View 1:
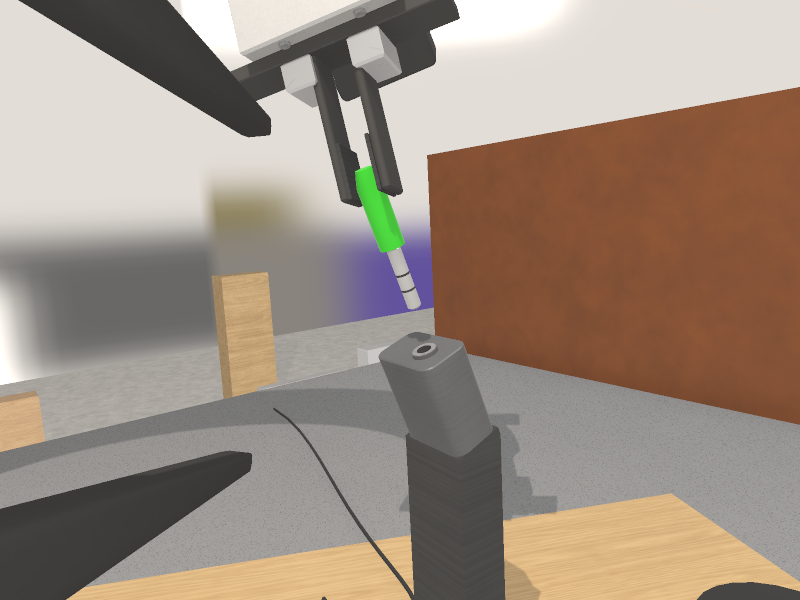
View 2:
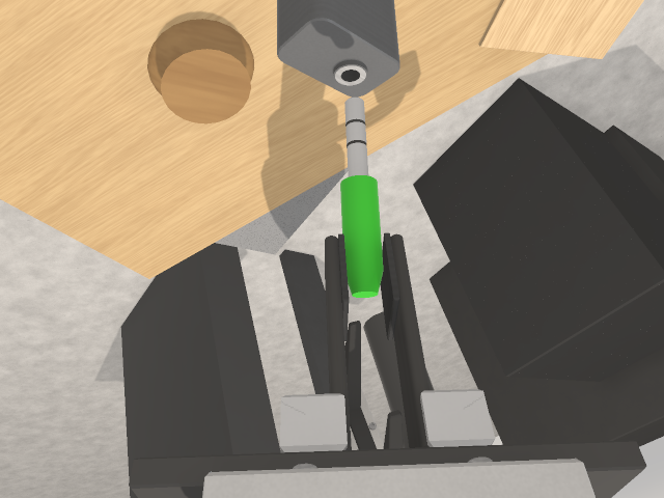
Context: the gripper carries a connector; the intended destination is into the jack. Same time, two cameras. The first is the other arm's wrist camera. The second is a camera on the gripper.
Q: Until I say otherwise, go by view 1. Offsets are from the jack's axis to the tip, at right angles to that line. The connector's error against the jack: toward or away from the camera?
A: Away
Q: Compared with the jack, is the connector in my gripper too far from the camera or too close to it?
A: It's too far from the camera.
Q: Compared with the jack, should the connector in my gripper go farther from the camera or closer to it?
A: It should go closer to the camera.
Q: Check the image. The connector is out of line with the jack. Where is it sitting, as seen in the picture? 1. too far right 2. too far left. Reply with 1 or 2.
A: 1
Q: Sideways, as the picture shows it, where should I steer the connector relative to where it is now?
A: Further left
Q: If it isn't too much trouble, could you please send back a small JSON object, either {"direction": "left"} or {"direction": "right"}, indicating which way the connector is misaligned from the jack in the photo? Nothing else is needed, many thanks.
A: {"direction": "right"}
